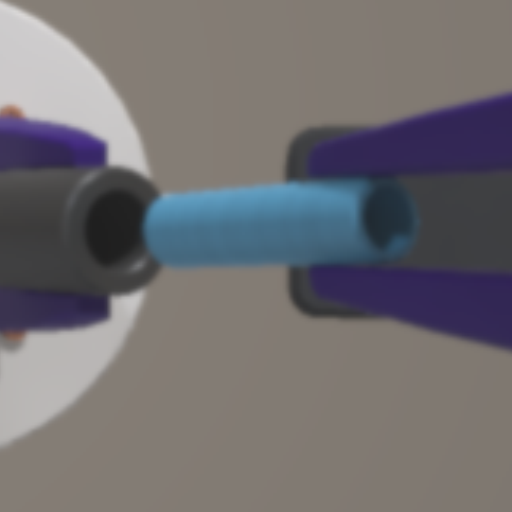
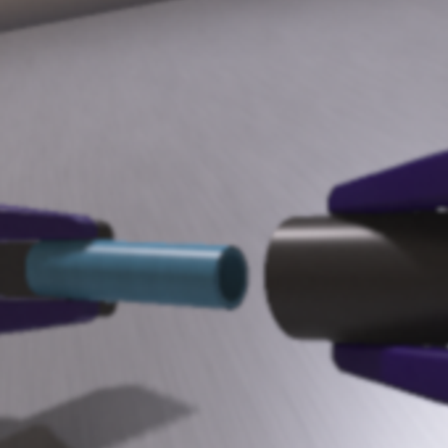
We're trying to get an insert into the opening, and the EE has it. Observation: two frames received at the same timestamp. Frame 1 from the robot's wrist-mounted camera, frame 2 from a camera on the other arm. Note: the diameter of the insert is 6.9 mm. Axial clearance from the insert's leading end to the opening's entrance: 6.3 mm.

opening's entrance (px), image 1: [120, 231]
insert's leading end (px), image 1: [174, 231]
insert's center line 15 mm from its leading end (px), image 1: [291, 224]
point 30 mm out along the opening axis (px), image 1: [352, 234]
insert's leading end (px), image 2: [231, 277]
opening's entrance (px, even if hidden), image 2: [294, 278]
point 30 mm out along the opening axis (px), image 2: [65, 278]
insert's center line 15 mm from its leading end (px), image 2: [114, 271]
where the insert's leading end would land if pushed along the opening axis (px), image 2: [286, 277]
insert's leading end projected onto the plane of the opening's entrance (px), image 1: [133, 230]
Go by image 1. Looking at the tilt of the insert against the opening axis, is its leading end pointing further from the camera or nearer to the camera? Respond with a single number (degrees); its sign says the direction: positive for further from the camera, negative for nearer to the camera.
-0.9
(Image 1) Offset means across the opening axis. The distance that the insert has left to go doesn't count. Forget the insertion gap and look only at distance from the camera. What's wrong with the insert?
Too far from the camera.
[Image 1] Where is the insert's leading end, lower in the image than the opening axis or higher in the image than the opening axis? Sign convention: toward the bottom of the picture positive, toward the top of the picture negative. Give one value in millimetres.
-0.1
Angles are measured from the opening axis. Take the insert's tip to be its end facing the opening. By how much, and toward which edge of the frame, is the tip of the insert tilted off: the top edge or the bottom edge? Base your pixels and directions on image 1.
2.8° toward the bottom edge
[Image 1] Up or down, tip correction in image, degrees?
Up 2.8°
